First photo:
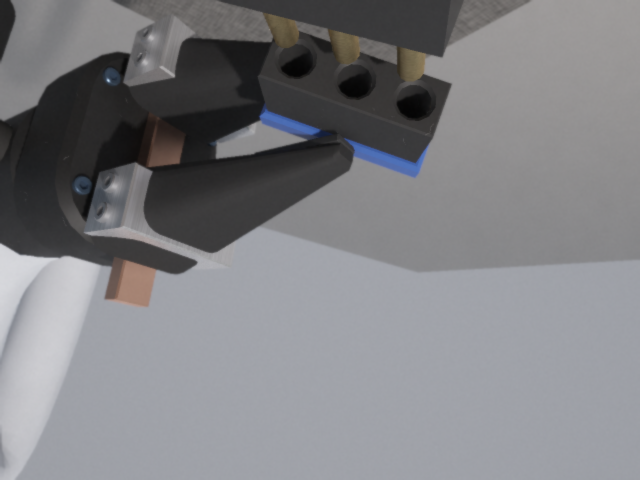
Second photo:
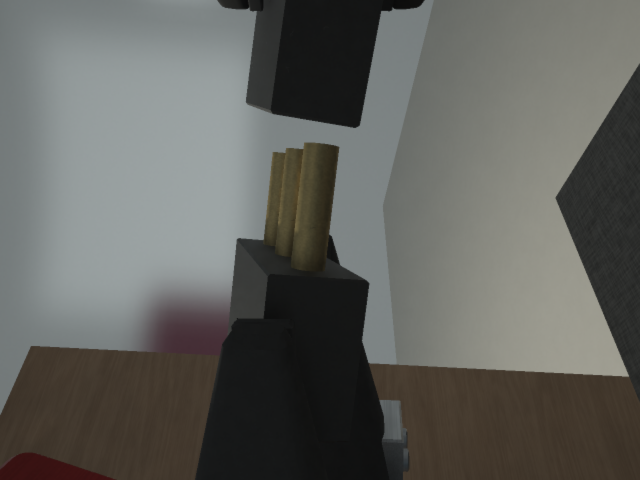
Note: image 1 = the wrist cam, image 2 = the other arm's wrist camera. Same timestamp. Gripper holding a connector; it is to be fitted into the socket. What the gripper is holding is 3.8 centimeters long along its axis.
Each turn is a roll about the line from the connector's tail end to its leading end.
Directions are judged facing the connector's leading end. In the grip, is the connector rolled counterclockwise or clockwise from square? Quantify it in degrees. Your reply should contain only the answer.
Counterclockwise, 21°
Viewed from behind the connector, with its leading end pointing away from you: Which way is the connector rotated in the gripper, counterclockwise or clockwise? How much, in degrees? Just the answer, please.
Clockwise, 21°
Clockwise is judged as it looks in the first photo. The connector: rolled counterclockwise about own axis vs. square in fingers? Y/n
No
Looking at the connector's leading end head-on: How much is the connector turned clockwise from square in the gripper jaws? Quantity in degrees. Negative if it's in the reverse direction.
-21
